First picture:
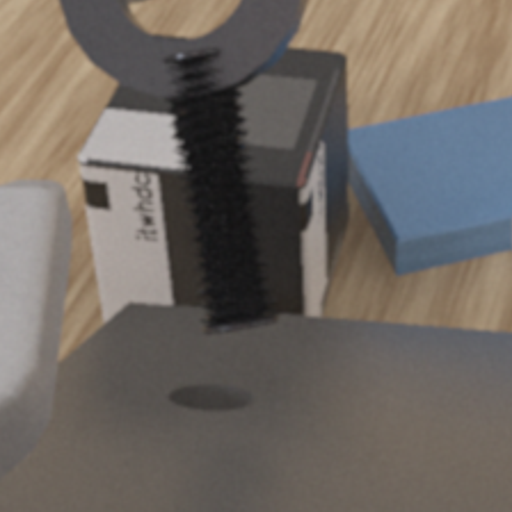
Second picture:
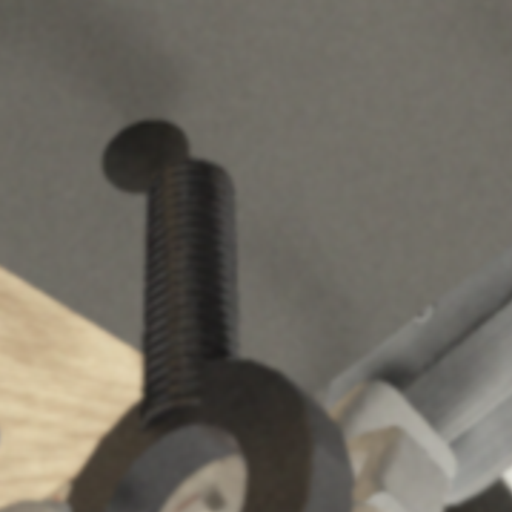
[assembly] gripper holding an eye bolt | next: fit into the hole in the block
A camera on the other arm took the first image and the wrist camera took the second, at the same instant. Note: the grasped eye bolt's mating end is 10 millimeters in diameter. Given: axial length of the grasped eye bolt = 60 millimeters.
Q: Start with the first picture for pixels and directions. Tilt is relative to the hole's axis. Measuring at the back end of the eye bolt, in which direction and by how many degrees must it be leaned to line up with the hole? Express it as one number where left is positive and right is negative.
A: -12°
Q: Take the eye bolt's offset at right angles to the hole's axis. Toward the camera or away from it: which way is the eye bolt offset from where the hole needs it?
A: Toward
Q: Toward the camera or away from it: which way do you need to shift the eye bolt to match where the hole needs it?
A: Away
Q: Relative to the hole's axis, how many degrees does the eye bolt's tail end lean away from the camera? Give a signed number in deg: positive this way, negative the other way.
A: 10
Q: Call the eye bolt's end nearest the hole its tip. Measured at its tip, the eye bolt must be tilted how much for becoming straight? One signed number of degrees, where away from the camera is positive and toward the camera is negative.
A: +10°
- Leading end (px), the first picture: (241, 327)
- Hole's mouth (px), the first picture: (211, 397)
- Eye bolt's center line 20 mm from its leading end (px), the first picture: (215, 164)
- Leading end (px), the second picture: (190, 189)
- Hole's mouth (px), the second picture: (146, 157)
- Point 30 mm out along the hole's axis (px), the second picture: (219, 338)
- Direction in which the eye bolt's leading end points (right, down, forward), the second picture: [0.00, -0.77, 0.63]
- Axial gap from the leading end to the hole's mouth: 9.1 mm
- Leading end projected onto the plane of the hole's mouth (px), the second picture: (169, 139)
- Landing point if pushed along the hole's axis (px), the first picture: (238, 400)
